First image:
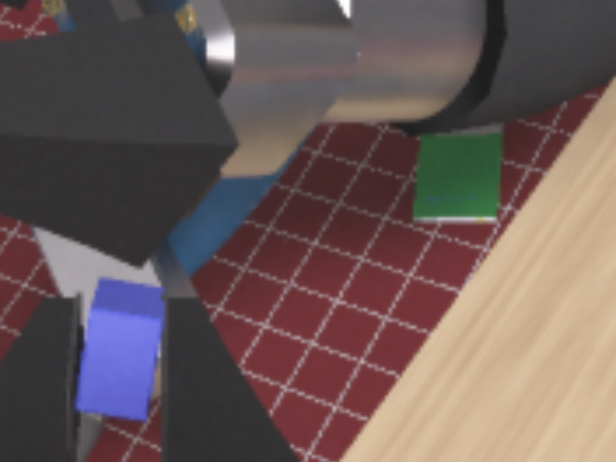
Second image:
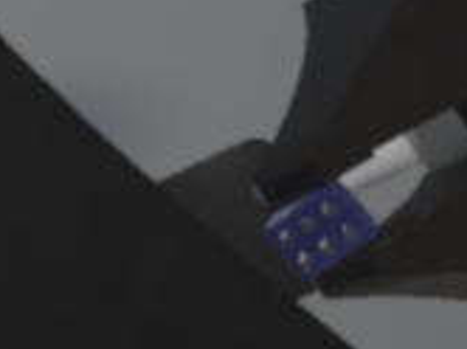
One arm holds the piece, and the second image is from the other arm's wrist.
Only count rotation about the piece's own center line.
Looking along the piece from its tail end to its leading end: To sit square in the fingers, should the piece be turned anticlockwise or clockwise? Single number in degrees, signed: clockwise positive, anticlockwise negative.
-9
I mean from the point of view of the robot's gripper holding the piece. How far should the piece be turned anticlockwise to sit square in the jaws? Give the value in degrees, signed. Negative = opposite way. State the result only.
9
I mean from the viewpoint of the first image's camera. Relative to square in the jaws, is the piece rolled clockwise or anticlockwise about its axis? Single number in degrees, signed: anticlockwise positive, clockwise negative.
-9
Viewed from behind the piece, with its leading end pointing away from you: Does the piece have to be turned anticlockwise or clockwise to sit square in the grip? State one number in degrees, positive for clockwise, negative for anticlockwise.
-9
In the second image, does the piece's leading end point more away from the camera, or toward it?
Toward
